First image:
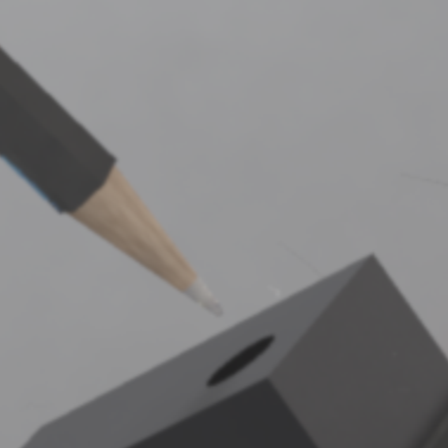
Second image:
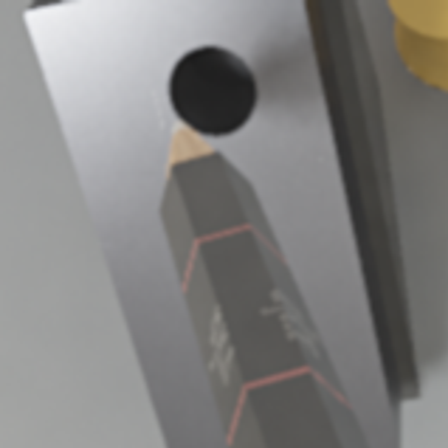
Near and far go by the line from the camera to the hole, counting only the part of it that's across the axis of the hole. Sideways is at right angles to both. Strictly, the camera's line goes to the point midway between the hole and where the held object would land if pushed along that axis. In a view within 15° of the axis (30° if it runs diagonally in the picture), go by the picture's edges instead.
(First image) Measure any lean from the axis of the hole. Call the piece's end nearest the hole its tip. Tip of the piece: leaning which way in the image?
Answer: Right

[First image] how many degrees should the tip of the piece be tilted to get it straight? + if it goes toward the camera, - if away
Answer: +9°

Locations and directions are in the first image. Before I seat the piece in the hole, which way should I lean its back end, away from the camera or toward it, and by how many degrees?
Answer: Away from the camera, by 9 degrees.

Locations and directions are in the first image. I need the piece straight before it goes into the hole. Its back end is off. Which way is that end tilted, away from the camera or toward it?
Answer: Toward the camera.

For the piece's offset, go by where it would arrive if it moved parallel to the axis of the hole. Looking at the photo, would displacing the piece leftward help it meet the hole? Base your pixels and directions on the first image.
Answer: Yes

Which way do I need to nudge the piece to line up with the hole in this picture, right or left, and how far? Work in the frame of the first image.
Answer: Left, 2 mm

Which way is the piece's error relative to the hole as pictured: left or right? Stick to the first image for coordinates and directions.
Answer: Right

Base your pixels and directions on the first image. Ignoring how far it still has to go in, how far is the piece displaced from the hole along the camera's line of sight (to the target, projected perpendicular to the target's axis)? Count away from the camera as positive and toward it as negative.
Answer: +4 mm

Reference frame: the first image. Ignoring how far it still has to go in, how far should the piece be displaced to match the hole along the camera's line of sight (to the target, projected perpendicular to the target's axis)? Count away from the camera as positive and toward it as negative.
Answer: -4 mm
